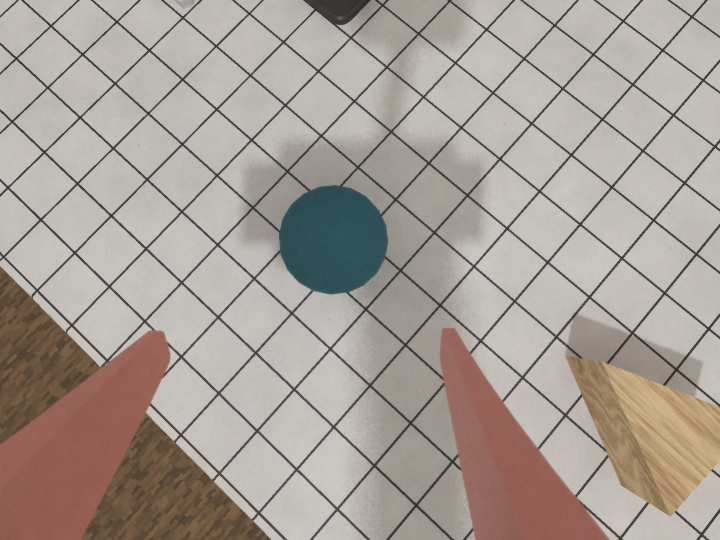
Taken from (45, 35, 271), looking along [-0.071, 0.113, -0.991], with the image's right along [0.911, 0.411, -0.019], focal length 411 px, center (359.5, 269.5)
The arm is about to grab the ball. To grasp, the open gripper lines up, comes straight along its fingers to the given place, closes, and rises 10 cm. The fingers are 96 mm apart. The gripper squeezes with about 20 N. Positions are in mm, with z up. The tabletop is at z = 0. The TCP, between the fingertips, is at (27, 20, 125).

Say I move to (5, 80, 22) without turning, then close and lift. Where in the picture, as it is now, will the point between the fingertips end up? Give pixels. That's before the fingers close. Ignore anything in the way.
(337, 232)

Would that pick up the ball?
Yes
